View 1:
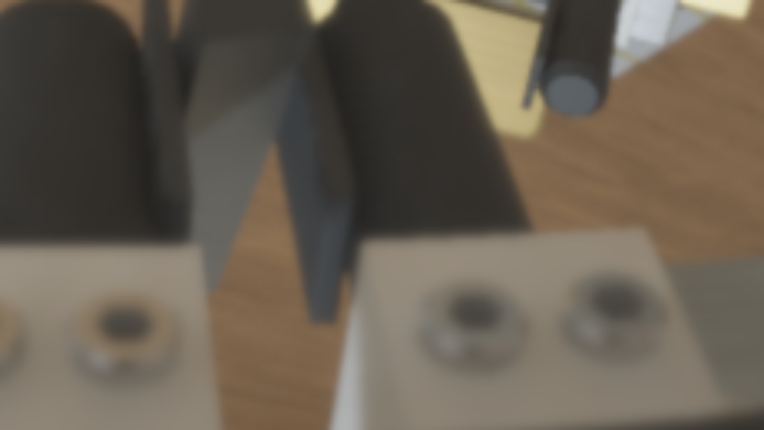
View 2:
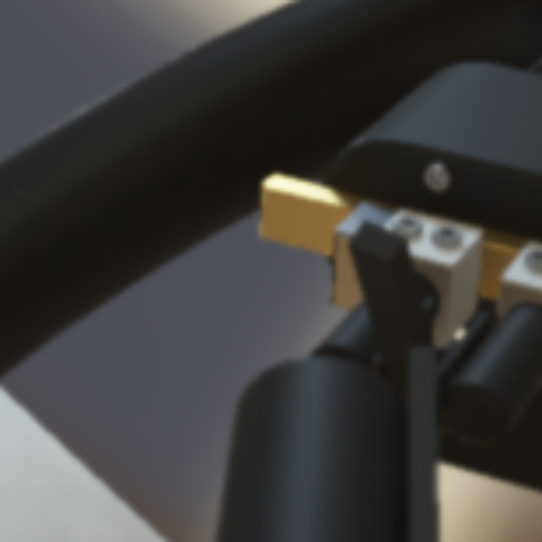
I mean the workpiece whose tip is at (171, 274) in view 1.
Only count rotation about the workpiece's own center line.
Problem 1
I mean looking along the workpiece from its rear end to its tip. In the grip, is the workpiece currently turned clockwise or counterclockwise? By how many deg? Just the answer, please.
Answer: 10° counterclockwise
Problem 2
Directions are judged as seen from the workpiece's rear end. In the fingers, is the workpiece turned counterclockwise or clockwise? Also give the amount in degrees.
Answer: 10° counterclockwise
